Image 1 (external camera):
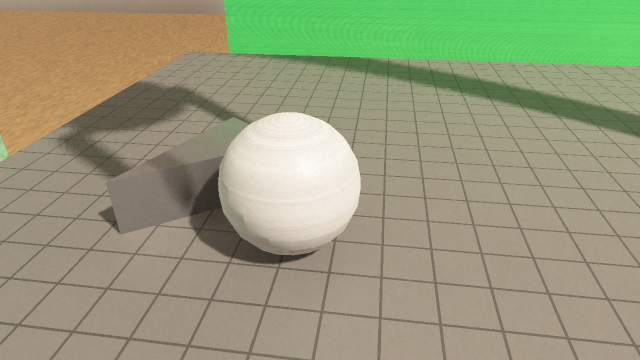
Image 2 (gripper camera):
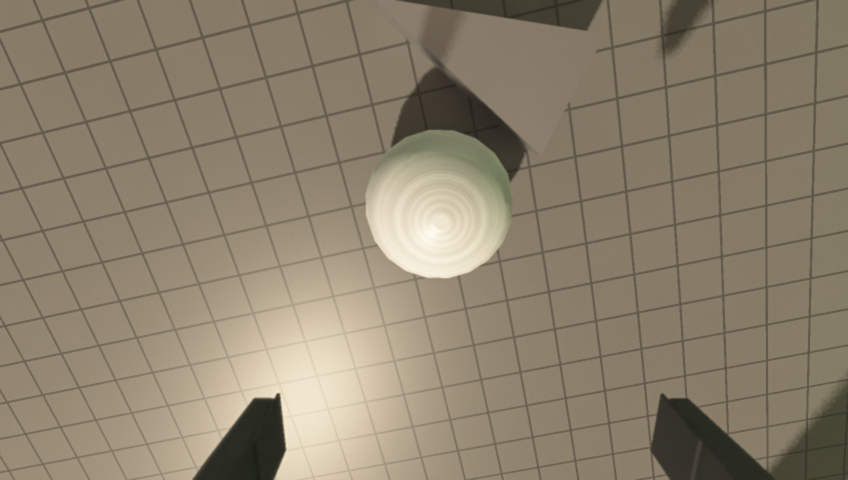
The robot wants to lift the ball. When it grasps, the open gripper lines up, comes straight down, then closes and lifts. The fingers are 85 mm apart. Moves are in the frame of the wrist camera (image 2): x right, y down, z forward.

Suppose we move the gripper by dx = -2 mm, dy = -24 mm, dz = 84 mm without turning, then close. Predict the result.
A finger catches its edge, and pushes it aside.

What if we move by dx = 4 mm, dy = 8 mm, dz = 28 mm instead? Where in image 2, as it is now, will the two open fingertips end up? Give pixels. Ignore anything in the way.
[327, 407] and [616, 408]

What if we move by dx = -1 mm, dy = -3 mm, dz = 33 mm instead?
[315, 365] and [594, 365]
